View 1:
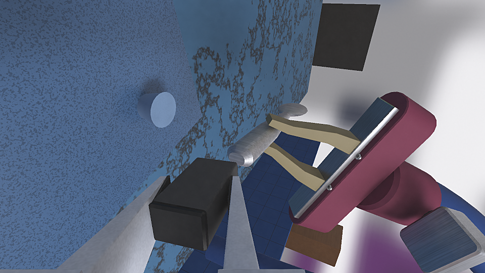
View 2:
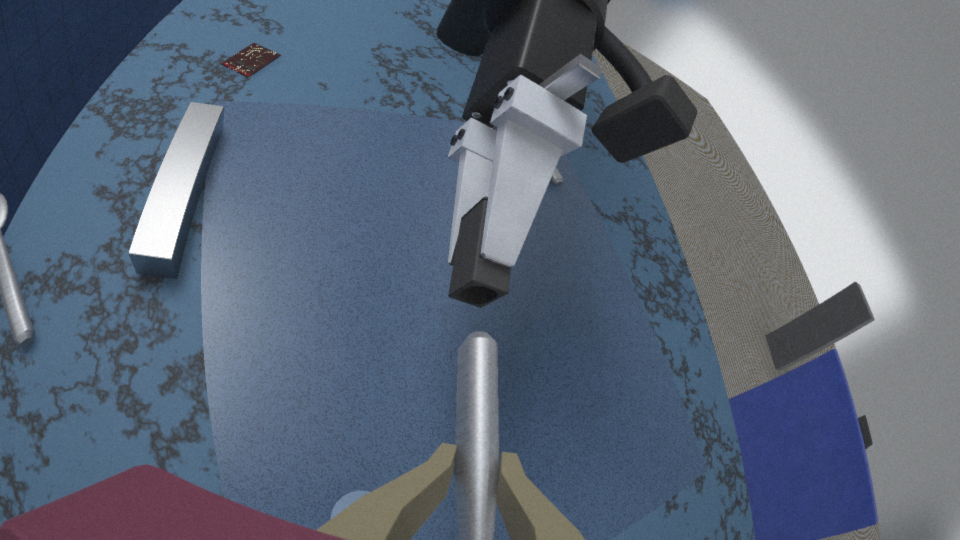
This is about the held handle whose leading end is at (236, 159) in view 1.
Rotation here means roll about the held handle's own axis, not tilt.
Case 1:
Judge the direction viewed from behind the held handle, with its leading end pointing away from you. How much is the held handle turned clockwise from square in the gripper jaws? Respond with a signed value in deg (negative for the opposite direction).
+24
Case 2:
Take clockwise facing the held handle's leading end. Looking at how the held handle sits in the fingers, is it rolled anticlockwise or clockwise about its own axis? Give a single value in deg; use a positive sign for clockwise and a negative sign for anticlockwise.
-24
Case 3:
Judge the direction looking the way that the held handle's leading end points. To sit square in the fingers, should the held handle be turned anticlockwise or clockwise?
Anticlockwise
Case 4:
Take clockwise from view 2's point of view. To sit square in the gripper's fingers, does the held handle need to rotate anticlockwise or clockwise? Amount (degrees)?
Anticlockwise, 24°
